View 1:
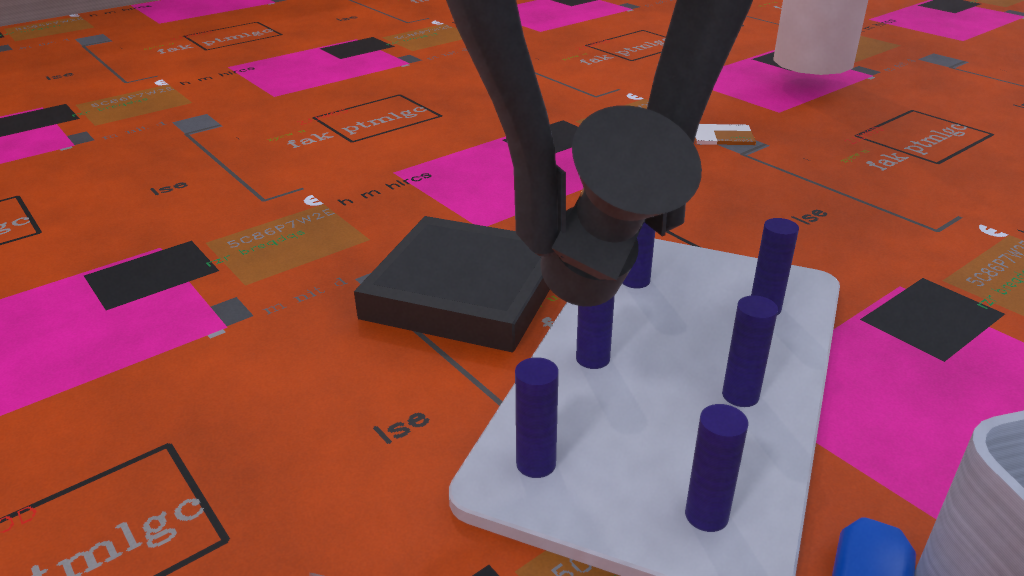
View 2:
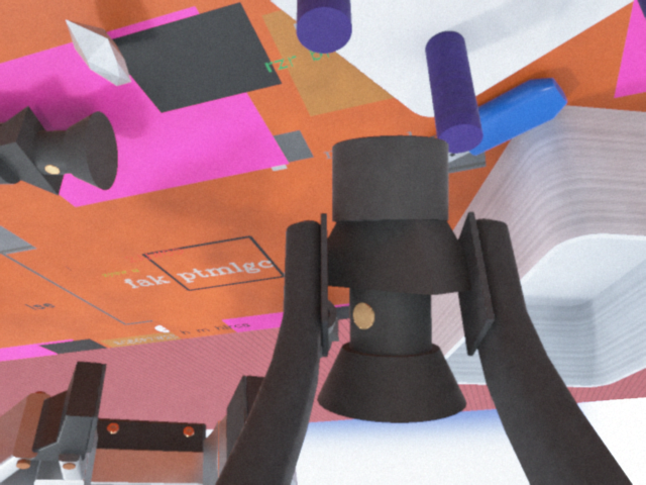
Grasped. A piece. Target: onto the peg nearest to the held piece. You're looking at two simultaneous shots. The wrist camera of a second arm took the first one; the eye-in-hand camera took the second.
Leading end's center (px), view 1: [581, 269]
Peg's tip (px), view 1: [536, 370]
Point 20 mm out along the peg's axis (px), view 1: [537, 310]
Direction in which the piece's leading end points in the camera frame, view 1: [-0.17, 0.47, 0.87]
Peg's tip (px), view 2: [324, 31]
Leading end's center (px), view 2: [389, 145]
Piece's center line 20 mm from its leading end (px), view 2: [389, 255]
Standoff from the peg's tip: 29.8 mm
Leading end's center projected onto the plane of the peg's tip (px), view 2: [379, 33]
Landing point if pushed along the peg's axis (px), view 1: [577, 362]

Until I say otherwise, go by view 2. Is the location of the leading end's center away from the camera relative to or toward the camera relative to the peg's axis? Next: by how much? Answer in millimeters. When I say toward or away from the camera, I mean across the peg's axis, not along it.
1.6 mm away

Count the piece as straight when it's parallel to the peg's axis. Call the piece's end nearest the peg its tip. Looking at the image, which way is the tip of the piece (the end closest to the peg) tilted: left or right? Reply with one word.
right

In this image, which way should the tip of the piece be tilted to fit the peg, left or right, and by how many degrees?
Left, 2 degrees

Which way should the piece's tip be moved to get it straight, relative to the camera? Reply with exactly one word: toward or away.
away

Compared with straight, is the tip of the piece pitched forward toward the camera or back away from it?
The tip is pitched forward toward the camera.

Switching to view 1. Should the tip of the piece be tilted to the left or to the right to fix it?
The tip should be tilted to the right.

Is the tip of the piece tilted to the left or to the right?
The tip is tilted to the left.
